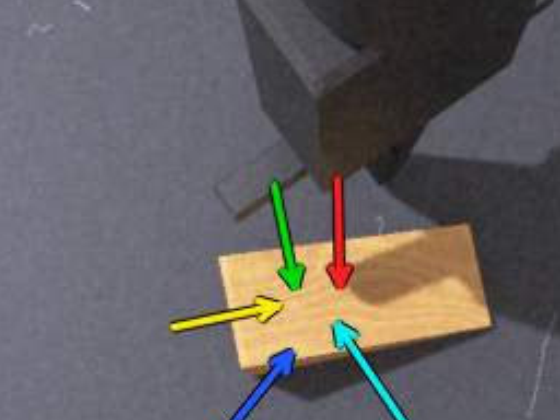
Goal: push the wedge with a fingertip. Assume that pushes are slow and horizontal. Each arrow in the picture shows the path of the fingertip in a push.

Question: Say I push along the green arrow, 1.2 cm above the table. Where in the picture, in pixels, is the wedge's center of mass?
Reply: (327, 302)

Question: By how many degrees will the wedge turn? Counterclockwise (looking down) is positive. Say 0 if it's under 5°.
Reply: 20
